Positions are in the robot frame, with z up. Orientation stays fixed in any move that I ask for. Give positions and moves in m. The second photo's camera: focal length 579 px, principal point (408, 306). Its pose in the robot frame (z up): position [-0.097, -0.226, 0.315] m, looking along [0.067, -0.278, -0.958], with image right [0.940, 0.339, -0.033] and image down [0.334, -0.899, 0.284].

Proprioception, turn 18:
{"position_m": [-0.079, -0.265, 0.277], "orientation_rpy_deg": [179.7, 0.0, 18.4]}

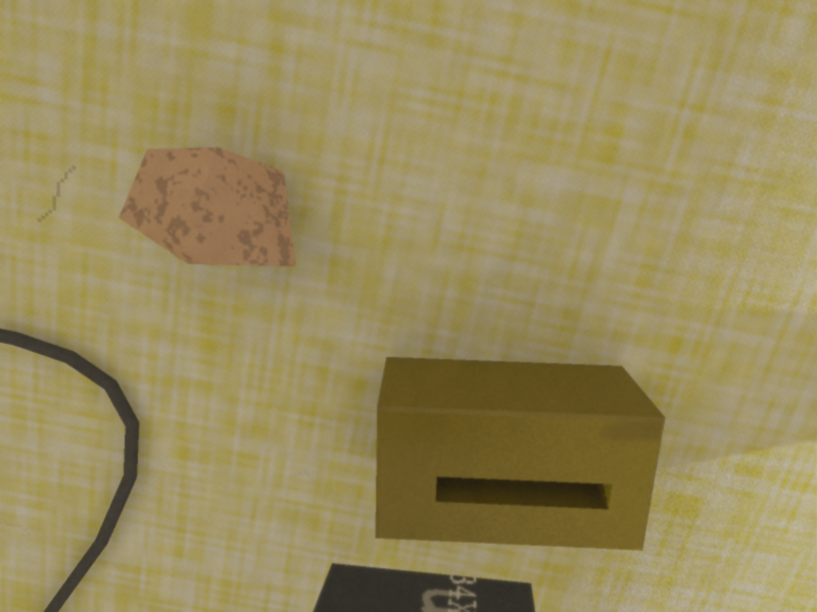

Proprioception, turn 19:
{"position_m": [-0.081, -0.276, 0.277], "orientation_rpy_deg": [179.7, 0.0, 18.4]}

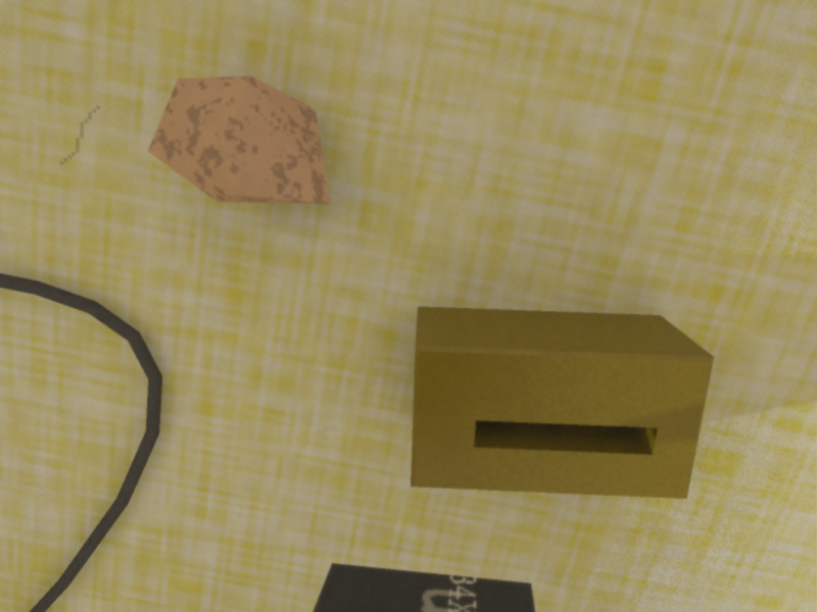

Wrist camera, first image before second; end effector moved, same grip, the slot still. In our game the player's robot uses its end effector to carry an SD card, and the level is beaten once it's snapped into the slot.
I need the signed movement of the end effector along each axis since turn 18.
[-0.002, -0.011, 0.000]

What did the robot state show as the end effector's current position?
[-0.081, -0.276, 0.277]

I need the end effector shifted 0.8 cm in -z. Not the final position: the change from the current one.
[0.000, 0.000, -0.008]
